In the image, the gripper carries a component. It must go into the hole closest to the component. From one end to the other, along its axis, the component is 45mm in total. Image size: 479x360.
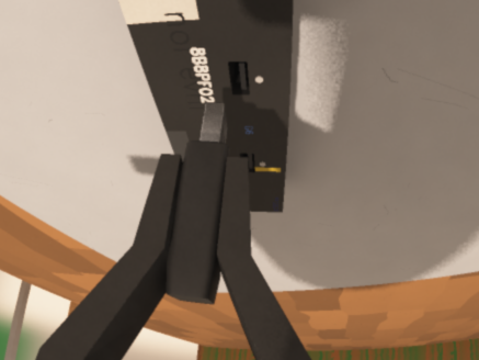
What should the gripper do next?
Tilt the component's back end 6.6° towards the camera, pivoting on its tip. Twist it 2.9° counterclockwise, as seen from its back end. Move the component 4.5 mm right and 3.2 mm towards the camera. Then slide it straight in.
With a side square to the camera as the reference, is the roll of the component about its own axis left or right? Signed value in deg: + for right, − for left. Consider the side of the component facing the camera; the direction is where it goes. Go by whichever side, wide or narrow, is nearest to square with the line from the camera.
-9.1
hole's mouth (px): [239, 78]
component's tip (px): [217, 115]
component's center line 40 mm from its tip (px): [194, 276]
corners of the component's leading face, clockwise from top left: [205, 101], [224, 102], [227, 128], [210, 127]
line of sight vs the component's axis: 57.7°
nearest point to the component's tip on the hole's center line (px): [236, 109]
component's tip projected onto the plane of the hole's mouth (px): [221, 85]
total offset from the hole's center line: 5.5 mm
